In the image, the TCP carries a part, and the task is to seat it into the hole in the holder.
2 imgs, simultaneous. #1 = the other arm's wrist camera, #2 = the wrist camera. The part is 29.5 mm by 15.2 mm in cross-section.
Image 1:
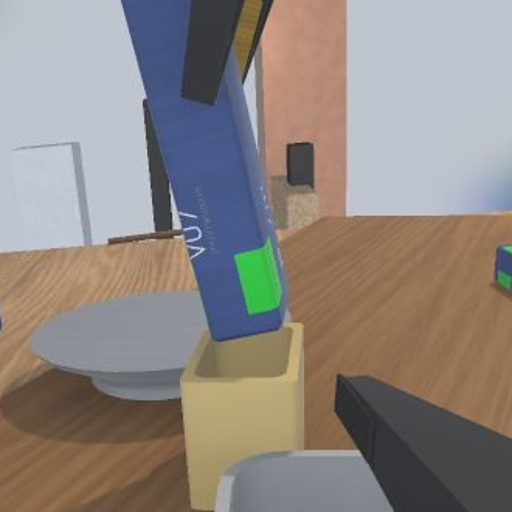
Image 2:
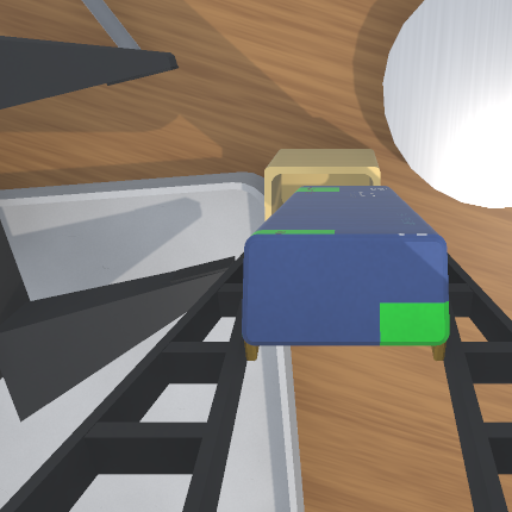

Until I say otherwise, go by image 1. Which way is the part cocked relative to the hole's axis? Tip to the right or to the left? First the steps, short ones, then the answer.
Tip at (253, 317)
50 mm back along its center line: (196, 86)
If it were straight, that would be at (242, 76)
The difference has a component of 46.3 px to the left
At about 5.01 px/mm, that's 46.3 / 5.01 = 9.2 mm
Its back end leans asin(9.2 / 50) = 11° that way, so its tip points to the right
=> Right
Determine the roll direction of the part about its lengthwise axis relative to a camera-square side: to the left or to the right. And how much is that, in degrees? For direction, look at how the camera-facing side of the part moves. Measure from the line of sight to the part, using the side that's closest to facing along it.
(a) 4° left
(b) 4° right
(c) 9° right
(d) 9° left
d
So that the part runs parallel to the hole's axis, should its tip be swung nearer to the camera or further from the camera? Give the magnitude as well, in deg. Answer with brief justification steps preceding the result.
If it were straight, the part would be seen about 73° from end-on
It's seen about 75° from end-on
Its back end leans 75 - 73 = 2° further from the camera, so its tip points nearer to the camera
=> 2° further
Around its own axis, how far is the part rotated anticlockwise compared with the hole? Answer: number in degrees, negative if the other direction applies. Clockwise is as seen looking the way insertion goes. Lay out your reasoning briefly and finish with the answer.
Across its tip, its midline runs from (224, 323) to (283, 310)
Matched to the hole, that would run from (224, 323) to (283, 310)
So it's rolled about 0°
=> 0
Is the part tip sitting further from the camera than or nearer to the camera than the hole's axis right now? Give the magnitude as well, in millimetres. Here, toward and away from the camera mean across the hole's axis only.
7.1 mm further
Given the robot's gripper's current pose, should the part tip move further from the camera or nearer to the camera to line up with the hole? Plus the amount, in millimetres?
7.1 mm nearer
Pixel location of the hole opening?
(246, 349)
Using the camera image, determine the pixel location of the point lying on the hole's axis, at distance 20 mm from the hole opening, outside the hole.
(242, 259)
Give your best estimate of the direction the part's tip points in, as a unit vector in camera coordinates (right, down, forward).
[0.27, 0.91, 0.30]
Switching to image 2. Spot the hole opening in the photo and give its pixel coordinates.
(322, 202)
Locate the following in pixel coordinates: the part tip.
(344, 210)
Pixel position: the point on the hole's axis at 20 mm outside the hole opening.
(318, 225)
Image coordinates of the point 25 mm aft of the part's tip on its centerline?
(345, 225)
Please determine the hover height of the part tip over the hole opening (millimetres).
5.2
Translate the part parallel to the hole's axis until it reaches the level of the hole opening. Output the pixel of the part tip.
(344, 205)
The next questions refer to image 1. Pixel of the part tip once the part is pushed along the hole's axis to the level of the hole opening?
(254, 338)
